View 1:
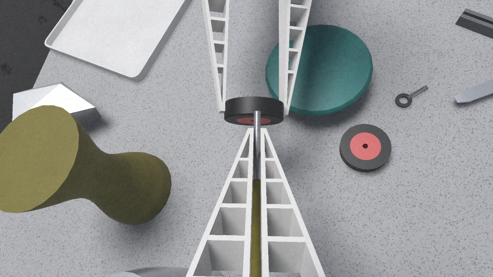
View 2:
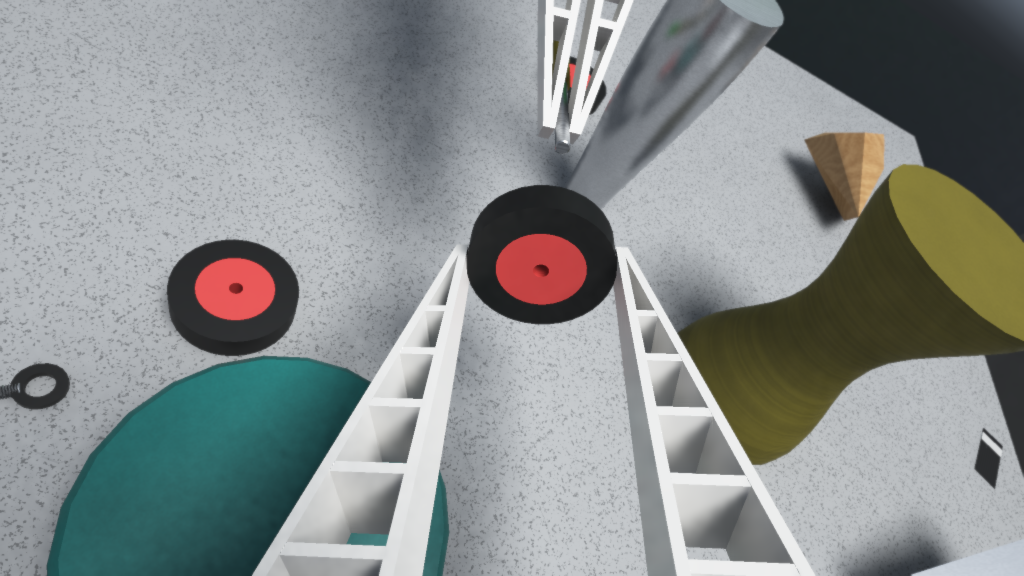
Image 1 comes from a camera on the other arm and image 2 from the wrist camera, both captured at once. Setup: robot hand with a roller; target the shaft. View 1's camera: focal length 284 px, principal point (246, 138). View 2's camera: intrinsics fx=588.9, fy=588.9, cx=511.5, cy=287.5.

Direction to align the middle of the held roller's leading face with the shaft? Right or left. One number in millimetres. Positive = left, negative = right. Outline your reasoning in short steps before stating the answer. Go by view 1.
Leading end at (253, 120), shaft at (257, 111)
Gap along the axis ≈ 0.3 mm
Pushed straight on, it lands at (253, 121)
Its miss has a component of 3.5 px left
Scale that way ≈ 1.64 px/mm
Offset = 3.5 / 1.64 = 2.1 mm
=> -2.1
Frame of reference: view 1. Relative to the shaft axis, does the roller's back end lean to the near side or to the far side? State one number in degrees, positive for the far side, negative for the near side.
0
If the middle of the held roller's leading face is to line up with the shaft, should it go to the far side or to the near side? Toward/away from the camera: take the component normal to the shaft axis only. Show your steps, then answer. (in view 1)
View 1: leading end at (253, 120), shaft at (257, 111)
View 2: leading end at (541, 245), shaft at (562, 147)
Let g be the gap along the axis, d the offset away from view 1's camera, and s the offset to the right in view 1
s ≈ -2.1 mm
In view 1 it looks -6.4 mm out along the axis: 0.97 g - 0.23 d = -6.4
In view 2 it looks 25.9 mm out along the axis: 0.47 g + 0.85 d - 0.25 s = 25.9
Solving: g = 0.4 mm, d = 29.6 mm
=> Near side
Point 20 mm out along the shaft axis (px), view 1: (257, 76)
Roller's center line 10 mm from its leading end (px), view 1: (253, 106)
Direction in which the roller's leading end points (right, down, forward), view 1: [-0.02, 0.99, -0.13]
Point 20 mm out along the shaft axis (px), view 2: (563, 192)
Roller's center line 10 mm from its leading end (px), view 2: (541, 268)
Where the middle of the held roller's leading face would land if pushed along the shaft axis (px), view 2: (541, 244)
